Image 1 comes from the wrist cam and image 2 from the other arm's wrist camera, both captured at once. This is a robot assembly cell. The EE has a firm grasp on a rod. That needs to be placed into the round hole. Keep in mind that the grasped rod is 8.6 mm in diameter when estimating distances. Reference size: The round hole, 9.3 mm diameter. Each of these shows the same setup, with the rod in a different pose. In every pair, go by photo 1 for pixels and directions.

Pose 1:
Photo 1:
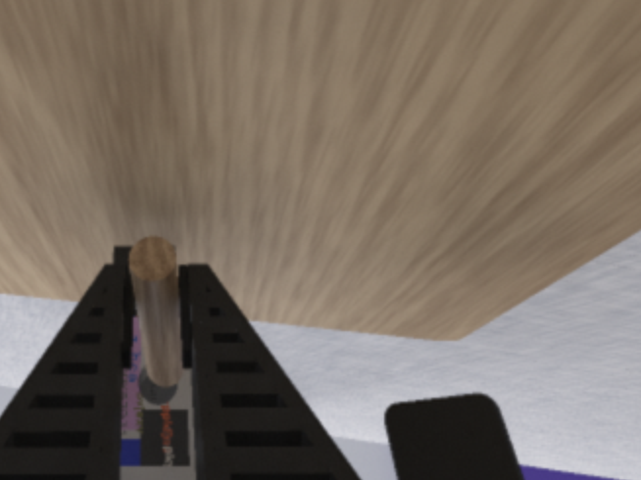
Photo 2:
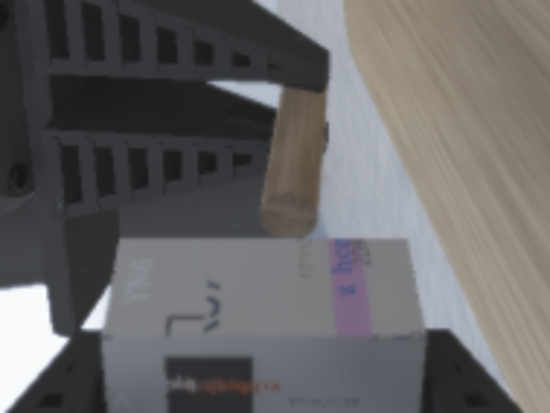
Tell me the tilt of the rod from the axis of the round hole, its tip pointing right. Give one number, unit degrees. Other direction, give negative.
4

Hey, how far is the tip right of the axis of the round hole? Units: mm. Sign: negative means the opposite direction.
1.7

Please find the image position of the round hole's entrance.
(158, 381)

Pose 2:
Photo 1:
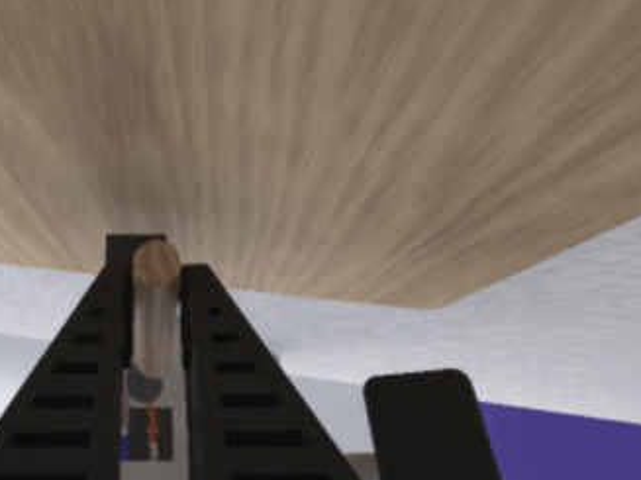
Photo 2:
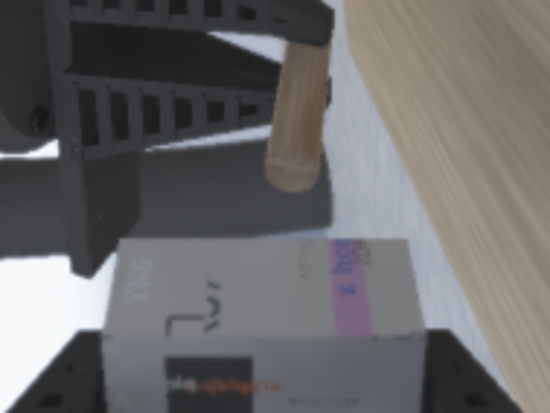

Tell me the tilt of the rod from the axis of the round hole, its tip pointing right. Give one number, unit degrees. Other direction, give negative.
-1

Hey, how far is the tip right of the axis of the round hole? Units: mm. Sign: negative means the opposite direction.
2.5

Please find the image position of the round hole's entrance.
(144, 381)

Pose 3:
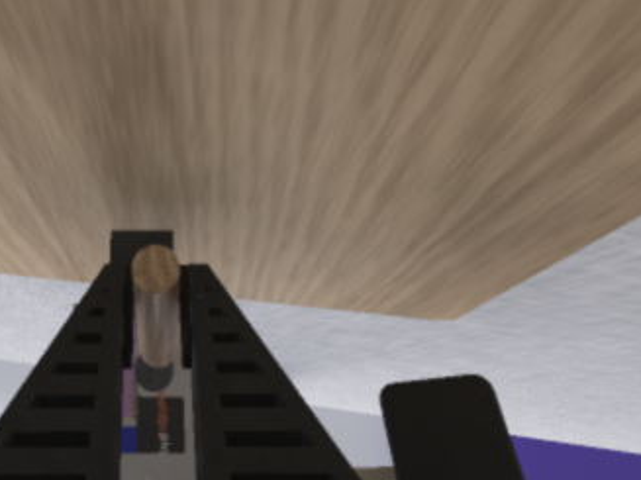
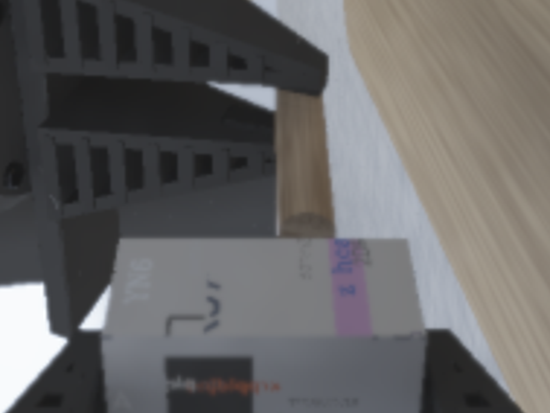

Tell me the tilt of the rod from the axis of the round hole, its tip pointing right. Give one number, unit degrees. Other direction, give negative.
0

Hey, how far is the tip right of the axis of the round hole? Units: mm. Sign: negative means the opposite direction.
1.0

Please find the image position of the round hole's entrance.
(153, 369)

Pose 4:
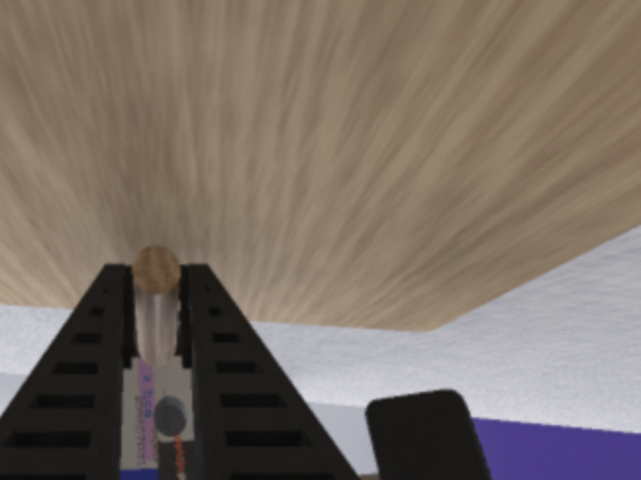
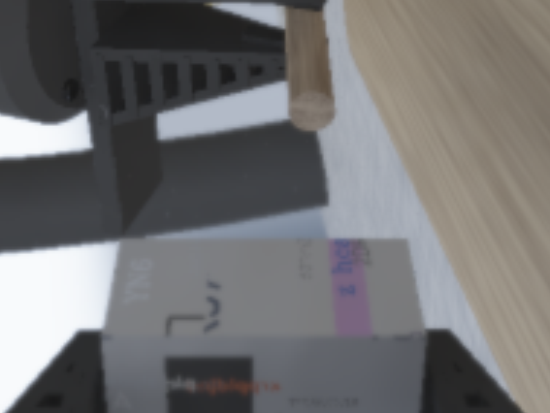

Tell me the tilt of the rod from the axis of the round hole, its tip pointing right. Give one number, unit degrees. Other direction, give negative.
0

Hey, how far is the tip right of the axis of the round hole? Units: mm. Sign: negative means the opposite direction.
-3.5

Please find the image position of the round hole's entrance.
(170, 416)
